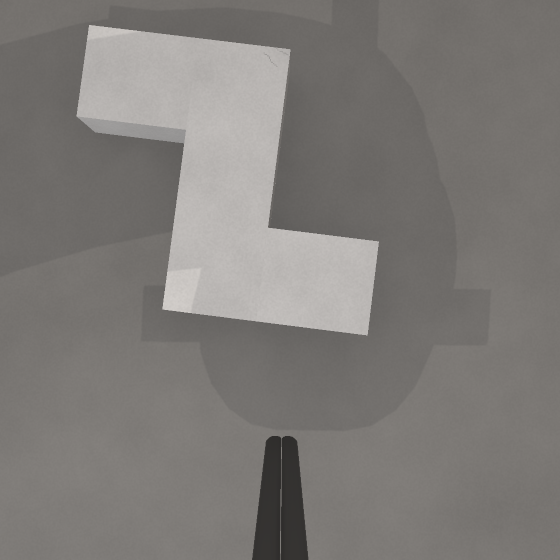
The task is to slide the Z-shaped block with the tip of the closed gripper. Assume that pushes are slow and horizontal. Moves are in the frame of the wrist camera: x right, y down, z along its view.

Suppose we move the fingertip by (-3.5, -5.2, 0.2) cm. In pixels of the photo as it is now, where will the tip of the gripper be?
(173, 278)

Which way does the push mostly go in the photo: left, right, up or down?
up

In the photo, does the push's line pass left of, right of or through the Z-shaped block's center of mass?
Left of it

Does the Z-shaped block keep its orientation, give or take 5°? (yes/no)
no
